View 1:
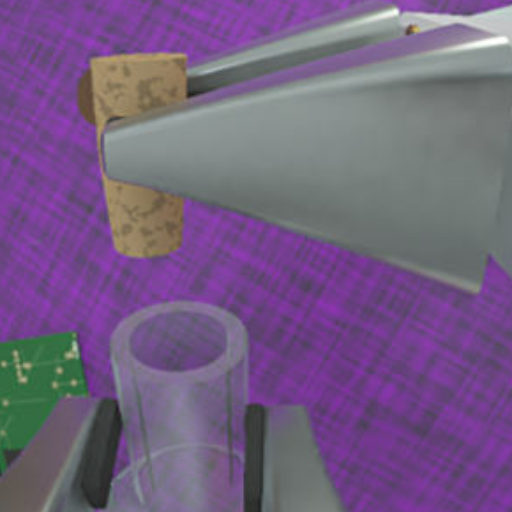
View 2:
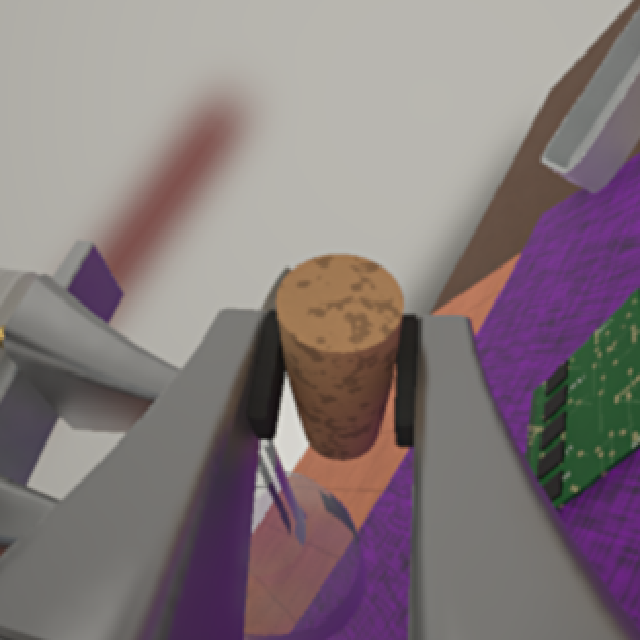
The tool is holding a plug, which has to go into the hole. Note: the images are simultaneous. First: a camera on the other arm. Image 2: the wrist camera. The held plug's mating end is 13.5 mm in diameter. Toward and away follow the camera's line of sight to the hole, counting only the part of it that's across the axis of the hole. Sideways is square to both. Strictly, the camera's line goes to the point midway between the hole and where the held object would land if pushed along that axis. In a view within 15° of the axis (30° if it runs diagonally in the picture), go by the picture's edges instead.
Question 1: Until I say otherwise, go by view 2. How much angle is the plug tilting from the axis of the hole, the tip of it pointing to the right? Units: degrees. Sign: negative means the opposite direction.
-5

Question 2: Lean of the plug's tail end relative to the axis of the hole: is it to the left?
no

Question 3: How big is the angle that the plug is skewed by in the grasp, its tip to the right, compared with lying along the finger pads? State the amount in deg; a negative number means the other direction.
-5

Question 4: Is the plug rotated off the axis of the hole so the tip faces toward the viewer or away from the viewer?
away

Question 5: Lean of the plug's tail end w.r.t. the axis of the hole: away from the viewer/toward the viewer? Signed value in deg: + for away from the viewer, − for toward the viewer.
-2

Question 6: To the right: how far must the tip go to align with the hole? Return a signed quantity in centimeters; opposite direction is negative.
-1.94

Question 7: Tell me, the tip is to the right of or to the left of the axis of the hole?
right
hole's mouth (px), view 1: (178, 339)
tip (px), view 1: (148, 243)
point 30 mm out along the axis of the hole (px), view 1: (165, 125)
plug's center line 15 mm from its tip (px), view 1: (142, 152)
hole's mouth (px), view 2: (214, 459)
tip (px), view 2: (341, 427)
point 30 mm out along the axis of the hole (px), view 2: (154, 344)
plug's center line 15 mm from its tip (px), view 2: (340, 371)
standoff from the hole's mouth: 0.48 cm
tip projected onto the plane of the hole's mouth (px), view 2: (344, 442)
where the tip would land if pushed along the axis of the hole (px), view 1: (150, 269)

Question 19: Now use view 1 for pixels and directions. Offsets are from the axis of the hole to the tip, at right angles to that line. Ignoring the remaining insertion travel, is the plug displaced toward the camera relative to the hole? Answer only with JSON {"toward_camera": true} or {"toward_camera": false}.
{"toward_camera": false}

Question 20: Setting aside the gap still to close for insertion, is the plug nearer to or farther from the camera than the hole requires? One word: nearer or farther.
farther
